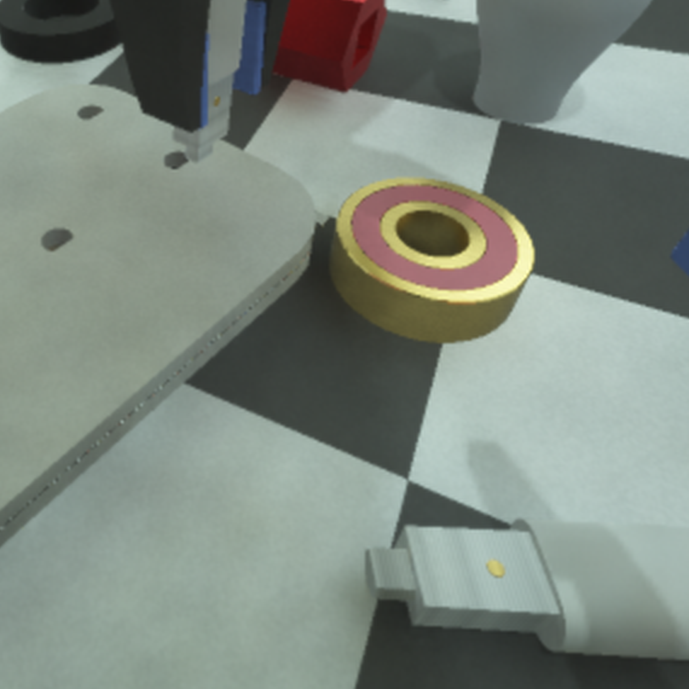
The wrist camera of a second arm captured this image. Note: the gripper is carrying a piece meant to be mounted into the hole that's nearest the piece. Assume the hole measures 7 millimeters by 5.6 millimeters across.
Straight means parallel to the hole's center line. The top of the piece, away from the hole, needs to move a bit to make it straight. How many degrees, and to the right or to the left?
3° to the left

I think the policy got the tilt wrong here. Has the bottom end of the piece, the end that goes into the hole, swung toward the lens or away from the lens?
toward

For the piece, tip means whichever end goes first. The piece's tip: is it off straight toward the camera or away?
Toward, by 3°.

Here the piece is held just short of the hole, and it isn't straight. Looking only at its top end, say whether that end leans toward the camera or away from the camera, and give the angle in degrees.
Away from the camera, 3°

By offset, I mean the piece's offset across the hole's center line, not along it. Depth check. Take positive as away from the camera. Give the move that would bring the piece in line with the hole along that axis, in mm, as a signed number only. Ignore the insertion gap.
+5.3

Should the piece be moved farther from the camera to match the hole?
Yes

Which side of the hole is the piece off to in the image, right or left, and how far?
Right, 4.8 mm

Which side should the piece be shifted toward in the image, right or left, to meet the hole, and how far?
Left, 4.8 mm

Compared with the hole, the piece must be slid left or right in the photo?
Left
